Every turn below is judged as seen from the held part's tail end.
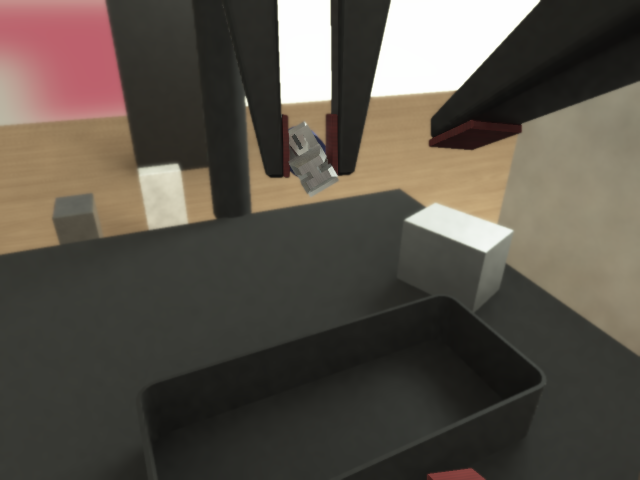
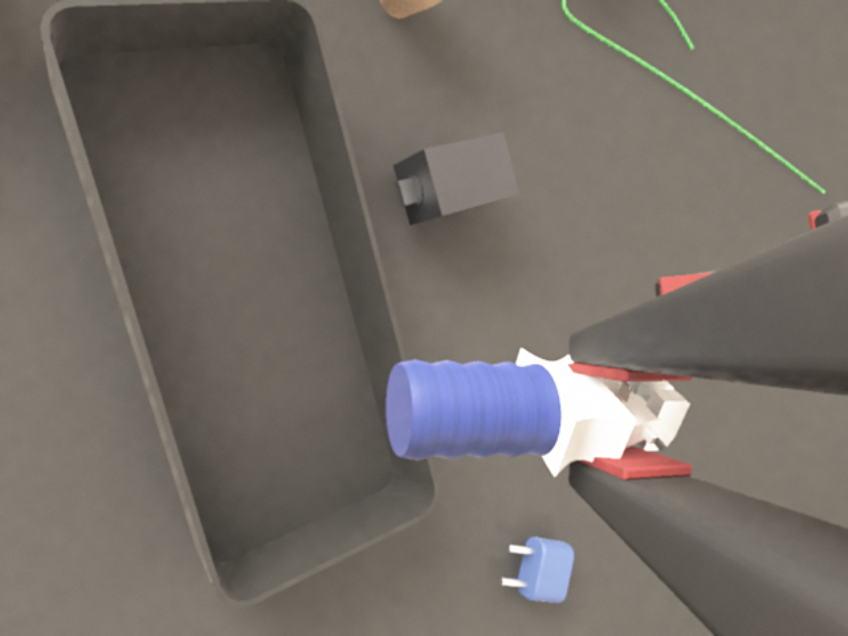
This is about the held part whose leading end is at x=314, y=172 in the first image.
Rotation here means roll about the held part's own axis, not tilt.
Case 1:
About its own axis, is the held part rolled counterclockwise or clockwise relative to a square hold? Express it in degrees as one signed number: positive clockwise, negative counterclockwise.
29
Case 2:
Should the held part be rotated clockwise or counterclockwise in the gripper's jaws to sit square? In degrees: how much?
Counterclockwise, 29 deg
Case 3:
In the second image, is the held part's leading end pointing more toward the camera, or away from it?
Away
